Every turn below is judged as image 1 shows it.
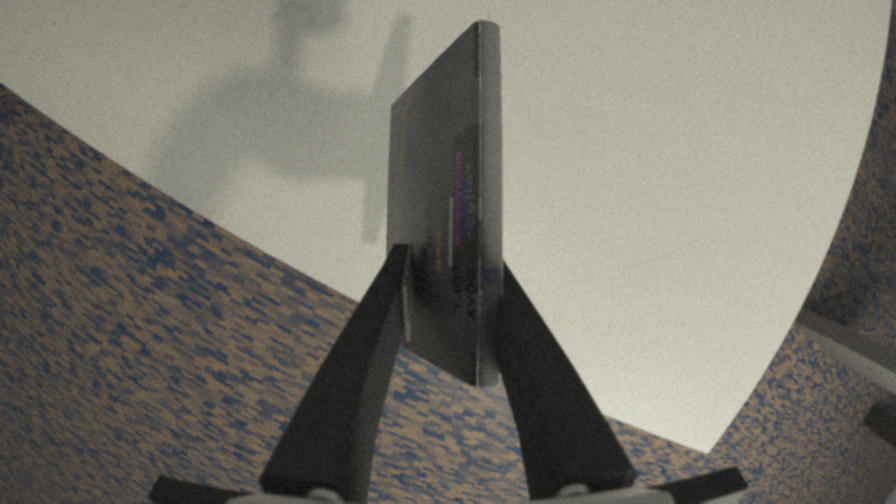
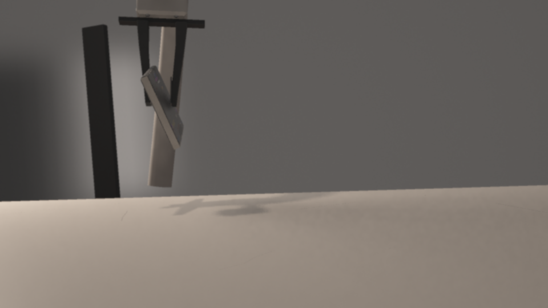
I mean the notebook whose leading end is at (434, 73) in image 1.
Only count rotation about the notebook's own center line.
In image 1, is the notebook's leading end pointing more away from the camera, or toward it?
away

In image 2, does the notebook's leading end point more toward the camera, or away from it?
toward

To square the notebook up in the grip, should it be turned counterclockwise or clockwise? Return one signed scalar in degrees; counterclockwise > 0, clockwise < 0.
24

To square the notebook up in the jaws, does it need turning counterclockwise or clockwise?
counterclockwise
